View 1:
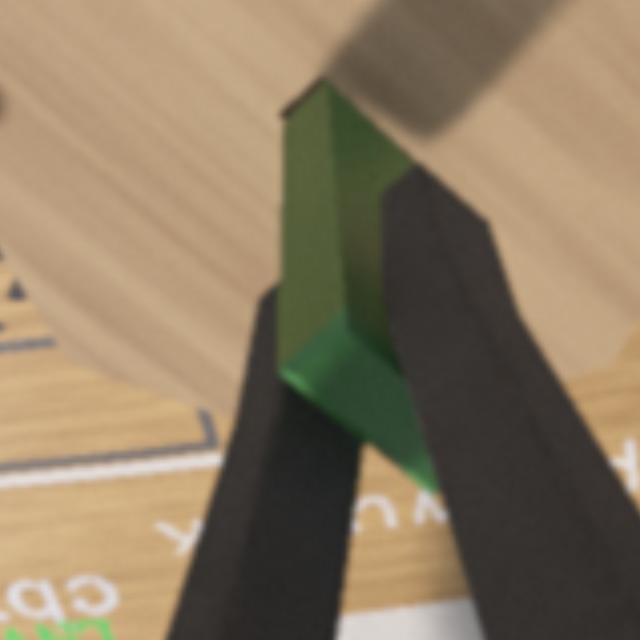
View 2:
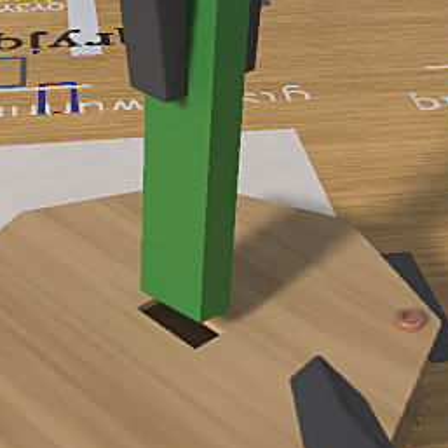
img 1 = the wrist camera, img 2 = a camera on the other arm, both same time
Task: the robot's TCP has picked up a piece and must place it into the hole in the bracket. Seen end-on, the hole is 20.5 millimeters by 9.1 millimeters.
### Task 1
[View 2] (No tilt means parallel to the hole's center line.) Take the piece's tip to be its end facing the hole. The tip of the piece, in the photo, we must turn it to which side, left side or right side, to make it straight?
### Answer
right

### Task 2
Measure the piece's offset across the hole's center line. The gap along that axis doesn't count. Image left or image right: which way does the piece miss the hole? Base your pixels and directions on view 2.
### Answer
Image right

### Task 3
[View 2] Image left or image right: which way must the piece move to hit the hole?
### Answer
Image left

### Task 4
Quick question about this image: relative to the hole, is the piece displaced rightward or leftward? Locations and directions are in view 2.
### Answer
It's displaced rightward.

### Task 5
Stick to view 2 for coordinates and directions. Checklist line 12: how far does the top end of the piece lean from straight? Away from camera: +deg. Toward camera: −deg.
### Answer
10°

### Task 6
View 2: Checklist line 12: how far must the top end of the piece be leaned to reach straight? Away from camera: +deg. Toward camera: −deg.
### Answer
-10°

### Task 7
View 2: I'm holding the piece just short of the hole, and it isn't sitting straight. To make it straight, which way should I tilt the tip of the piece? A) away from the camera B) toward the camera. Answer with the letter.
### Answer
A
